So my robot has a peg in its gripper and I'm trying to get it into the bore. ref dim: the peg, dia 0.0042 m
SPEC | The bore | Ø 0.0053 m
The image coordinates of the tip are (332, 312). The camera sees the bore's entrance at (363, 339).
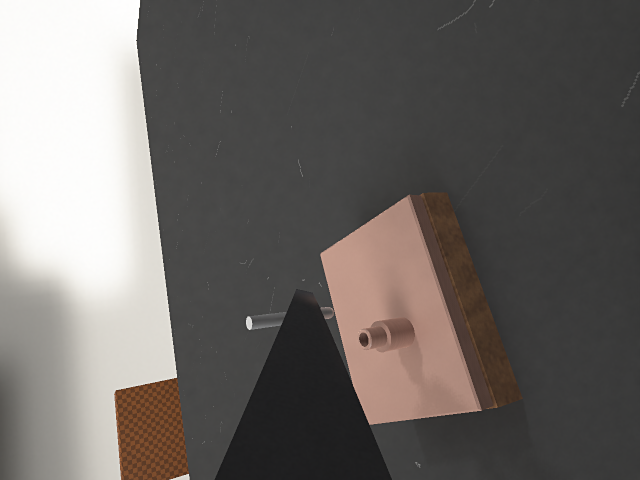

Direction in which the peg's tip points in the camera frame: [0.80, 0.01, 0.60]

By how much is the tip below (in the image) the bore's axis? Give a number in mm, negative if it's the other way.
-11.4

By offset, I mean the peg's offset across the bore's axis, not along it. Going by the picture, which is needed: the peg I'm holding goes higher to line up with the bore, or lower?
lower
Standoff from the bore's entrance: 12.4 mm
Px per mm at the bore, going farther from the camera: 1.8
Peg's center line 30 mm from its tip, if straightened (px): (259, 321)
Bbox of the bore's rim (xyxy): [359, 332, 368, 346]
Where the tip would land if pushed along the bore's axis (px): (358, 308)
